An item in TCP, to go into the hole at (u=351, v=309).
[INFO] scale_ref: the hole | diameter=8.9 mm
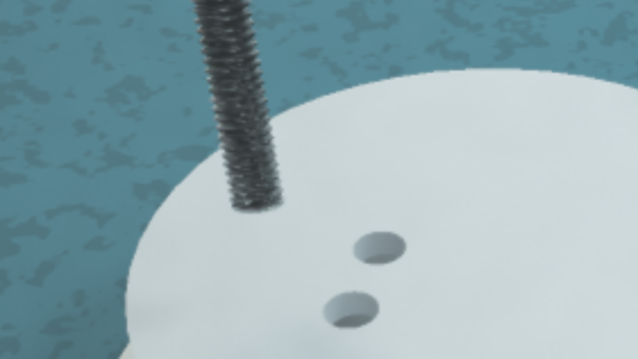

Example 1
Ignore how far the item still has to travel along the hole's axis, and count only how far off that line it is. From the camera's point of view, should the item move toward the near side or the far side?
Toward the near side.
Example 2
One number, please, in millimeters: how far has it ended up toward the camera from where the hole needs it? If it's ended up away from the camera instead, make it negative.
-7 mm
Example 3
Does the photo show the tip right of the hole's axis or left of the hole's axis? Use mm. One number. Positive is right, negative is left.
-10
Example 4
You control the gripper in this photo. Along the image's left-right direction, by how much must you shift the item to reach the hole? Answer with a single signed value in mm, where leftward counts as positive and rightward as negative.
-10 mm
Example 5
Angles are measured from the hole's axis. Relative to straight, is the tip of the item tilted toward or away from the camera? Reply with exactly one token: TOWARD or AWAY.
TOWARD
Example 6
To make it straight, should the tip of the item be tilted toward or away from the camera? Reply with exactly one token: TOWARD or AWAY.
AWAY
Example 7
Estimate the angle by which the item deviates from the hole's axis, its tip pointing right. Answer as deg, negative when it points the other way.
-3.4
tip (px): (258, 205)
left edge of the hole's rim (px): (323, 314)
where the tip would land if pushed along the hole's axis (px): (281, 293)
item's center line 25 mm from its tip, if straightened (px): (217, 45)
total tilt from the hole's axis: 18.0°
